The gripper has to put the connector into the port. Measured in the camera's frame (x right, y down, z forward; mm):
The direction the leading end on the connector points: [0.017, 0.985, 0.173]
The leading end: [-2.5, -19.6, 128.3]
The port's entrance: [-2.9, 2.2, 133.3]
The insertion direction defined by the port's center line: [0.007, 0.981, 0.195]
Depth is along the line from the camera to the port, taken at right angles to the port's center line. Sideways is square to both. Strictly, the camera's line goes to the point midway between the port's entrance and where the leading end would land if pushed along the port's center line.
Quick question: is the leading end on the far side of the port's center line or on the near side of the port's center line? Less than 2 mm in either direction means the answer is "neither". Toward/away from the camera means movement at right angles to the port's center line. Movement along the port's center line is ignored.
neither
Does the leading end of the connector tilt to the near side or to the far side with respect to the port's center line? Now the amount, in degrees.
near side, 1°
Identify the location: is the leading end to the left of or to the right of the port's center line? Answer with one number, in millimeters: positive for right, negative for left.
0.5
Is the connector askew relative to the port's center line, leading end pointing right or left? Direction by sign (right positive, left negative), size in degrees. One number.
1
